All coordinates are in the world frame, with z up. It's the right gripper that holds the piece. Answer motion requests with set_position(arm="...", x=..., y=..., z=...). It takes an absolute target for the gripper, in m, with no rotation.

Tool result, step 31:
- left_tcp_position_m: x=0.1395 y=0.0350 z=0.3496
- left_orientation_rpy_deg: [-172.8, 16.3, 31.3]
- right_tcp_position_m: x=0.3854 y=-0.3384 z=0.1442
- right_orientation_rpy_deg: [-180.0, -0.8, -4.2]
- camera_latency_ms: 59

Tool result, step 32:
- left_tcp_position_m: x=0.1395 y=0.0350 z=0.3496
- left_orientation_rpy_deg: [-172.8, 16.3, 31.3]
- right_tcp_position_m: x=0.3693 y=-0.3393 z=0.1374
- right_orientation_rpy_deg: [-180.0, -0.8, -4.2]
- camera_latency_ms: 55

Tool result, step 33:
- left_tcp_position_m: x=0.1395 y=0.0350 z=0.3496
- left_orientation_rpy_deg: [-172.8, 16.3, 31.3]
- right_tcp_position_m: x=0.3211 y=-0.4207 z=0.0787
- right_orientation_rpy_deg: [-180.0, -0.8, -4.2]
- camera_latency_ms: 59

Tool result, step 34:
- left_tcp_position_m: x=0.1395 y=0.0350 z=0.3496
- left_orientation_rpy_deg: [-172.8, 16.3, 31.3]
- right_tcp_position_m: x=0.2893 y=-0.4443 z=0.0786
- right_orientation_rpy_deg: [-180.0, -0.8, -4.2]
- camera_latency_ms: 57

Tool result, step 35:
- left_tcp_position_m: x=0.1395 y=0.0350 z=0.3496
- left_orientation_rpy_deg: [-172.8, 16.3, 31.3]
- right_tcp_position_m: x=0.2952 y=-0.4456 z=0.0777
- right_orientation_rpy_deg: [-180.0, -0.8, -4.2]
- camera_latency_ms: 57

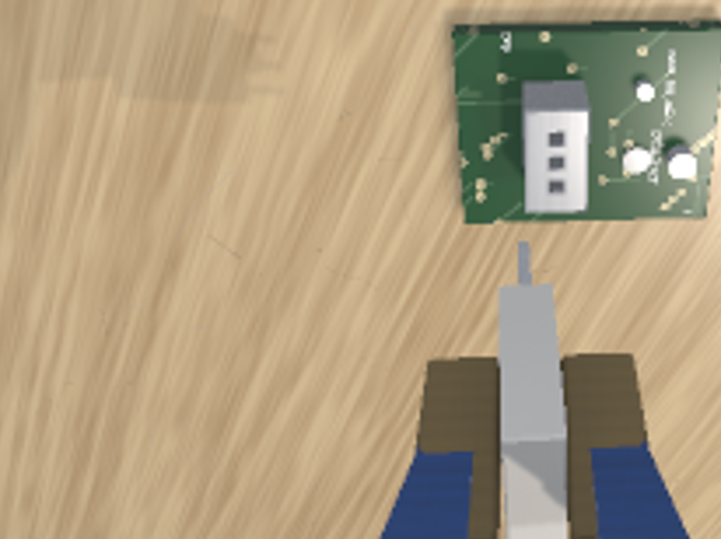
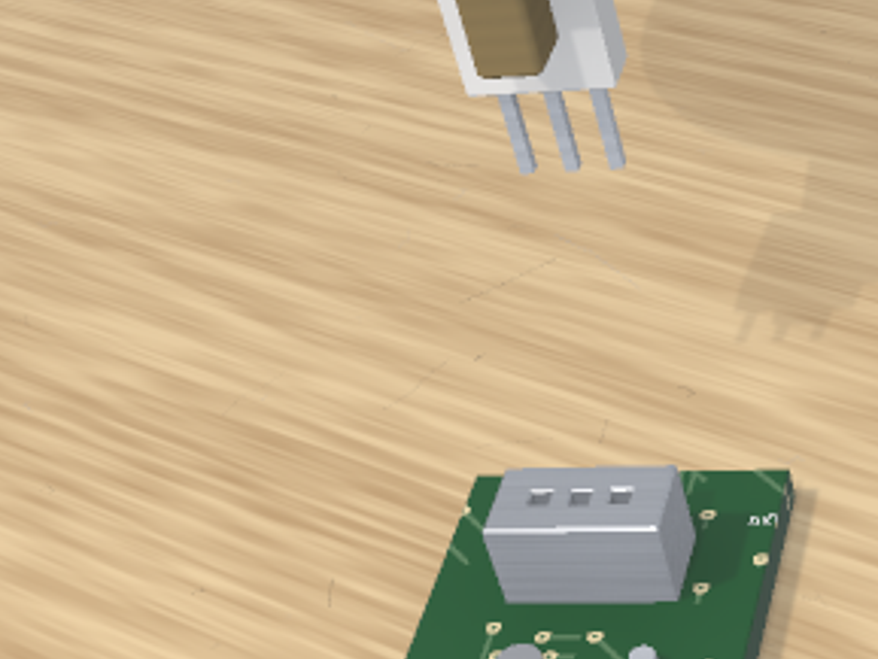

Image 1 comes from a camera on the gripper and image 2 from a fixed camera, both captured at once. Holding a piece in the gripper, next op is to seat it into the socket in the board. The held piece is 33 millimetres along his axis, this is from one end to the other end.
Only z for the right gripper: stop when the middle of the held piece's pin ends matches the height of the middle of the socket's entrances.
set_position(arm="right", x=0.2952, y=-0.4456, z=0.0354)
